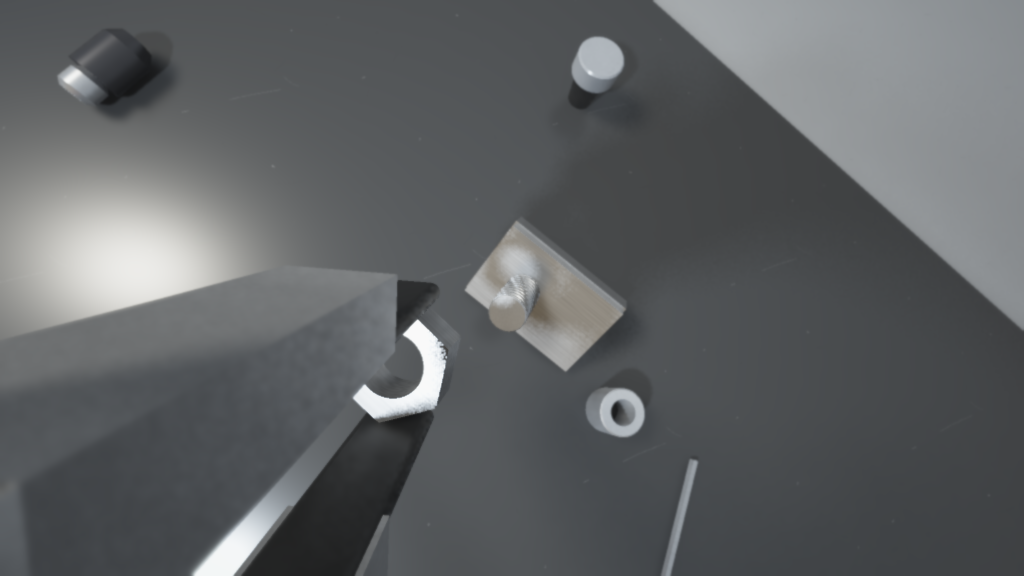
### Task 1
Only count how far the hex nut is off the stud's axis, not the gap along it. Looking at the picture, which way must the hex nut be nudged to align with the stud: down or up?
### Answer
Down

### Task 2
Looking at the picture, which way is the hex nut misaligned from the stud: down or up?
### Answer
Up

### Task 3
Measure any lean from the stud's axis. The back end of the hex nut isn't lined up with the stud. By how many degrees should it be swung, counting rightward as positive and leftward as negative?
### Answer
-8°

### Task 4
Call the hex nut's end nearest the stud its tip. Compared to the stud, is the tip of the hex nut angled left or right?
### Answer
Left.

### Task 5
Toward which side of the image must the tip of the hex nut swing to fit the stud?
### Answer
Right

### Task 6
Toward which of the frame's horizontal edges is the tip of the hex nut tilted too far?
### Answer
Toward the bottom edge

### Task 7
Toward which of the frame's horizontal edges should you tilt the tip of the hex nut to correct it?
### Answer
Toward the top edge

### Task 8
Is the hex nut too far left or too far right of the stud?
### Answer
left

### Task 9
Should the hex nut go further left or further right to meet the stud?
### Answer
right

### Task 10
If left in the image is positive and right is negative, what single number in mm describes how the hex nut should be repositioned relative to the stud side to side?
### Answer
-13.1 mm
